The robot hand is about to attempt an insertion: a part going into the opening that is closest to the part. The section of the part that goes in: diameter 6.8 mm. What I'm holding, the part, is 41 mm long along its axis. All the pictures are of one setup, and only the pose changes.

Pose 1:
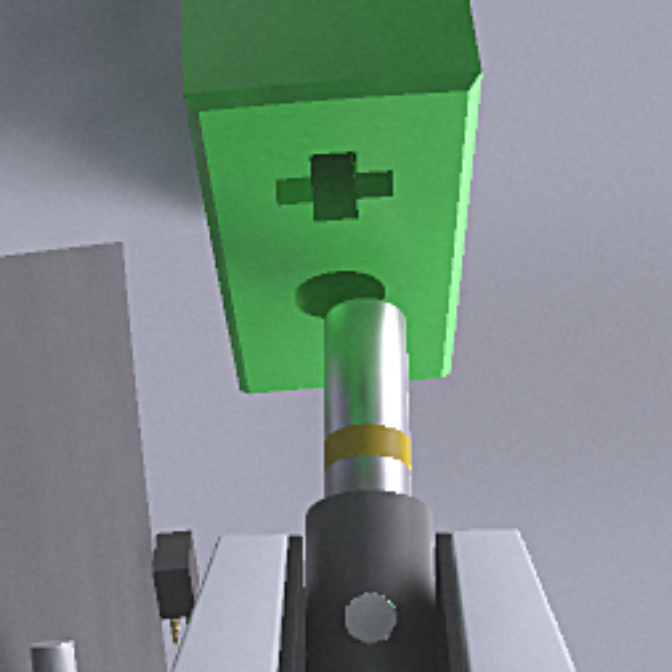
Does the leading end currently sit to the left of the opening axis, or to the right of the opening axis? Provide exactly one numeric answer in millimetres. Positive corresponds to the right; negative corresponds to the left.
1.9

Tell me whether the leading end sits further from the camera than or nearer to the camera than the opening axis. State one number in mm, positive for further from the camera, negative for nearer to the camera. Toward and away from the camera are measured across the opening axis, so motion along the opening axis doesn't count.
-0.1

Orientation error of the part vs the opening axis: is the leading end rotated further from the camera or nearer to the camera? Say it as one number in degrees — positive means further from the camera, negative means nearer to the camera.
2.7

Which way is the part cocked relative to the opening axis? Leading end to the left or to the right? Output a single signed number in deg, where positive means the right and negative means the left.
4.0

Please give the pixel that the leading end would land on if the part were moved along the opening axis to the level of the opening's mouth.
(362,292)

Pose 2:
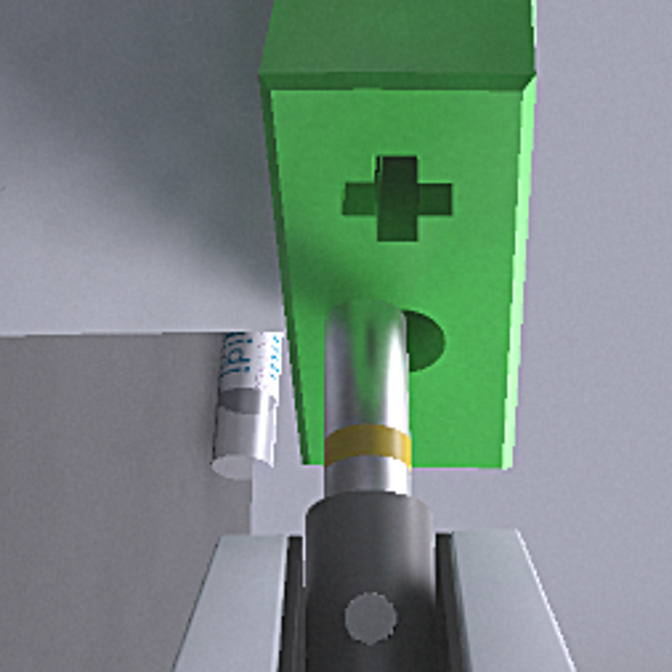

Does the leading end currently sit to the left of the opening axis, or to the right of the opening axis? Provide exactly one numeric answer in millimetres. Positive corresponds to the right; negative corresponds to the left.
-3.1

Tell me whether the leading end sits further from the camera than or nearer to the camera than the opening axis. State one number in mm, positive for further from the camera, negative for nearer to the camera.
-3.9

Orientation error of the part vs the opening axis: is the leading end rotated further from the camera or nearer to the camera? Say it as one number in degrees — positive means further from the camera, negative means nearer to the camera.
-13.6

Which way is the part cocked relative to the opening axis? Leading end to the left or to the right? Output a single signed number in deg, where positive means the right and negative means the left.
-4.5

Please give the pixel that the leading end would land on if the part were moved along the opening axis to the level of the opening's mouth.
(365,306)

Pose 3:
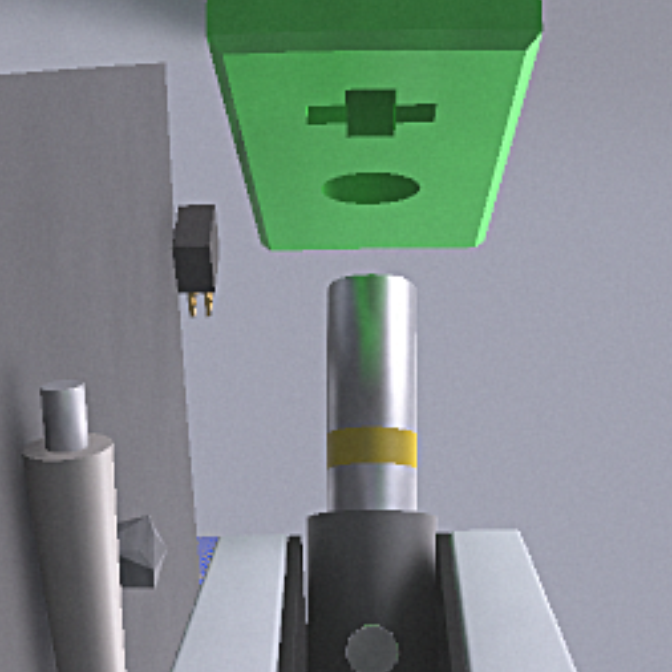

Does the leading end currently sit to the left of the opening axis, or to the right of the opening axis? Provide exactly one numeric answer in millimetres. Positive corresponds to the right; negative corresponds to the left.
0.0

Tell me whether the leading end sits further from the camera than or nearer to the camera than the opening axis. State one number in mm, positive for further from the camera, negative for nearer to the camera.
0.0

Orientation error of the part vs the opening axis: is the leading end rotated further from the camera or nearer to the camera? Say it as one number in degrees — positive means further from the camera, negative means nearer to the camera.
1.5

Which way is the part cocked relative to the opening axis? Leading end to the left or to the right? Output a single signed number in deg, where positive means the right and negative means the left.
1.0

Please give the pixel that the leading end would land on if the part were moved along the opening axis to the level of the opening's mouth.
(370,188)

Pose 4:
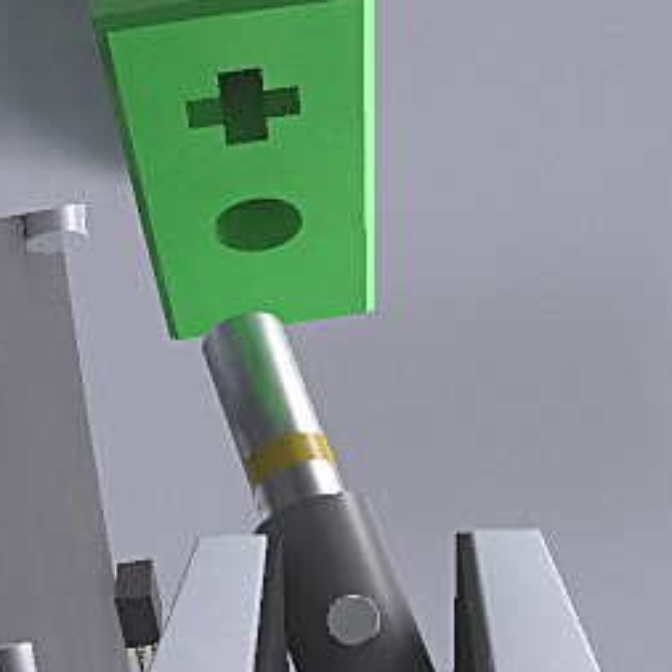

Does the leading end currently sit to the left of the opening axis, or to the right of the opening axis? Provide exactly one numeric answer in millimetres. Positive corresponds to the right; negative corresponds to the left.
-2.7

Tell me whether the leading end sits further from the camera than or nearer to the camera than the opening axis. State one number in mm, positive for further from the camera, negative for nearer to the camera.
0.0

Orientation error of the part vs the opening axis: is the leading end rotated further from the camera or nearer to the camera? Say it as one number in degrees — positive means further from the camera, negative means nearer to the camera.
-0.5

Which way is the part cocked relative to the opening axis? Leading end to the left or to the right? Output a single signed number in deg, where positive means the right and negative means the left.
-10.7

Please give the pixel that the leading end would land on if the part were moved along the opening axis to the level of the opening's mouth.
(227,229)

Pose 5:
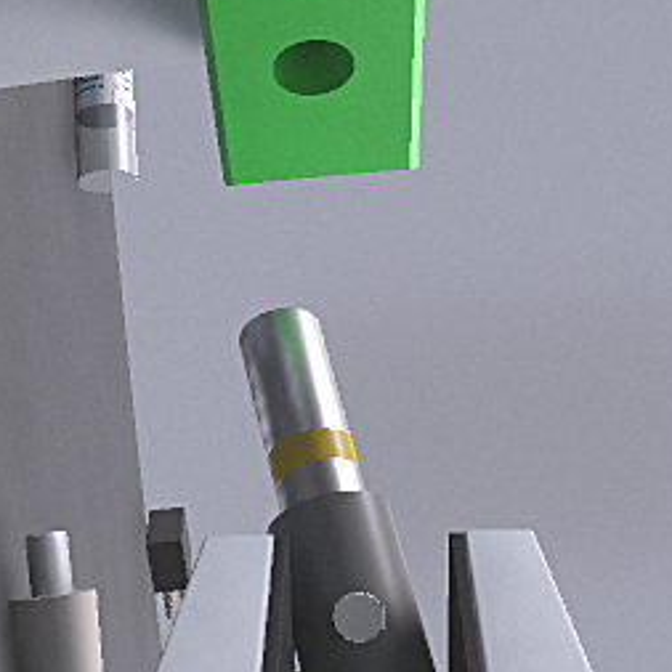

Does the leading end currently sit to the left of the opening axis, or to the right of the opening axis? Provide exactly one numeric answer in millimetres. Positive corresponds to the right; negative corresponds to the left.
-5.2

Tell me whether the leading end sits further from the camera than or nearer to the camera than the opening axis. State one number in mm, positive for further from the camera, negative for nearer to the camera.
0.9

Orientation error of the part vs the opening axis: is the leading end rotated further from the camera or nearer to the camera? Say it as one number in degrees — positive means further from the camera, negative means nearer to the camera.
0.3

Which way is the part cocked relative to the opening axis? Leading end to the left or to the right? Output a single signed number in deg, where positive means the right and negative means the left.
-8.1

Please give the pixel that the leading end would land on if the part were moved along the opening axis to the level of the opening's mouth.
(257,80)

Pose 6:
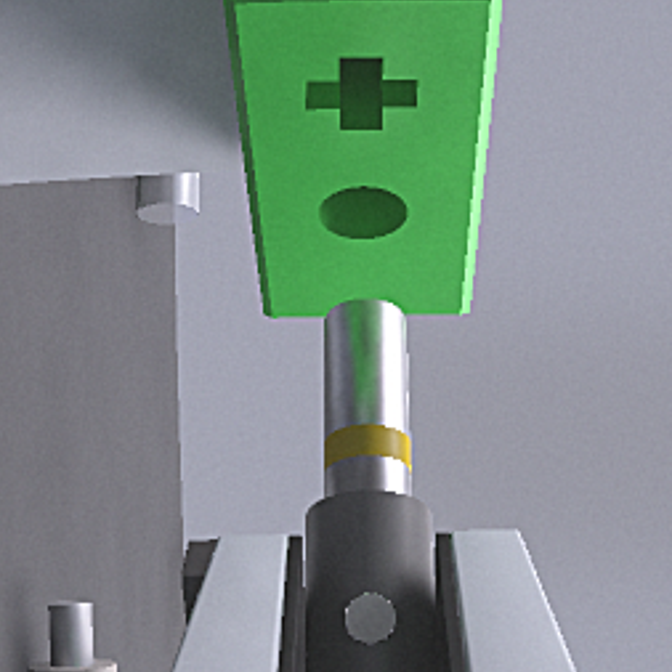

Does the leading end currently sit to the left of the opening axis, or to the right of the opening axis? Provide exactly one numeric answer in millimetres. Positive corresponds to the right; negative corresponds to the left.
0.0

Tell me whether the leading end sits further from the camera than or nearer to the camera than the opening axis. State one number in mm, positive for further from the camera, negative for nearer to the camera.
0.0

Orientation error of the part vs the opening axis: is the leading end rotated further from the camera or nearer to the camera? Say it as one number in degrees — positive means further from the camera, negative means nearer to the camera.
0.0

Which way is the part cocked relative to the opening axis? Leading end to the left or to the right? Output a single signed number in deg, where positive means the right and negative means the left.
0.0

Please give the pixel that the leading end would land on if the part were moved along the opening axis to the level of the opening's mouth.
(362,213)
